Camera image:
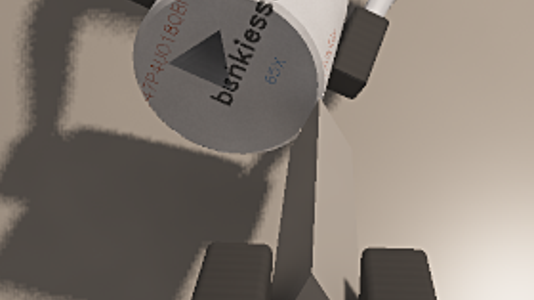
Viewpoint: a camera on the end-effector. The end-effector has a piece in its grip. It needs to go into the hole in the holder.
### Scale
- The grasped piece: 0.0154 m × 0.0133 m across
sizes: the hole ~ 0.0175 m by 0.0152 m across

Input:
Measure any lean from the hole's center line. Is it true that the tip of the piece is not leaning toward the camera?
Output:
Yes
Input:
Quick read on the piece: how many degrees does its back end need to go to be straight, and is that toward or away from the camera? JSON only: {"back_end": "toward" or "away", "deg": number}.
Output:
{"back_end": "away", "deg": 18}
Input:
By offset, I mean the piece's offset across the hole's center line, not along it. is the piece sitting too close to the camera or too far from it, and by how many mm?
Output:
too far from the camera, 5 mm
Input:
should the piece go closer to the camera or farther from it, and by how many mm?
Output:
closer to the camera, 5 mm
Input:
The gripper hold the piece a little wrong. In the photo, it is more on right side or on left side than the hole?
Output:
Right side
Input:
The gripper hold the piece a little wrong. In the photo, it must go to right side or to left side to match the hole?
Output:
Left side
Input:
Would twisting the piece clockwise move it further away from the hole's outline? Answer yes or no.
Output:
No
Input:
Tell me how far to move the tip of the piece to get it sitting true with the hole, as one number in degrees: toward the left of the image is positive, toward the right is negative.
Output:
-2°
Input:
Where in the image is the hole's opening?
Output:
(206, 62)
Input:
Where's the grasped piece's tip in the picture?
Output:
(320, 131)
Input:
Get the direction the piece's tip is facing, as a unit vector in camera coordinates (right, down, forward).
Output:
[0.01, -0.31, 0.95]
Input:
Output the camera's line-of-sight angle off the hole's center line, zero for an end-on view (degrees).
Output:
34°
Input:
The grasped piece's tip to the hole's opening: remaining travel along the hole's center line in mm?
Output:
4 mm
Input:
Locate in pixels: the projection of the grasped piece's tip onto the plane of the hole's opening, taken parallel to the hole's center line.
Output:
(322, 123)
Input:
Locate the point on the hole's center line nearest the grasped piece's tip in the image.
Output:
(202, 69)
